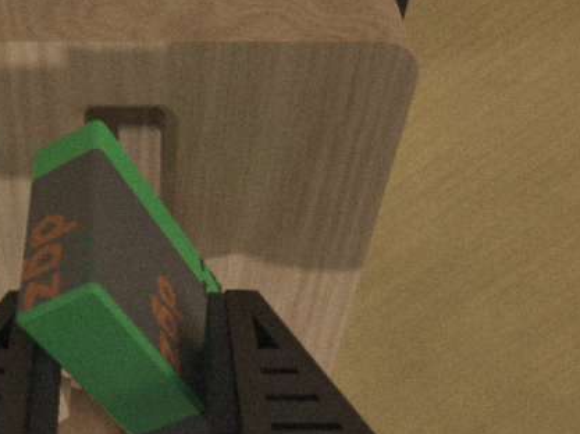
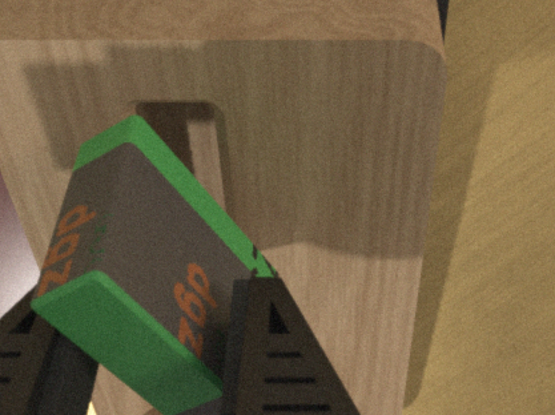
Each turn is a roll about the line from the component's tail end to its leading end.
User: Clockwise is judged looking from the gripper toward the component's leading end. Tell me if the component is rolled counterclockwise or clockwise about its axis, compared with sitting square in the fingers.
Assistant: counterclockwise
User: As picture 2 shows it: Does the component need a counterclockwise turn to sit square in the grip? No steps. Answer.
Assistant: no
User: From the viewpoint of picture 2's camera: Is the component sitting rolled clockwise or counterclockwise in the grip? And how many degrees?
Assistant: counterclockwise, 31 deg
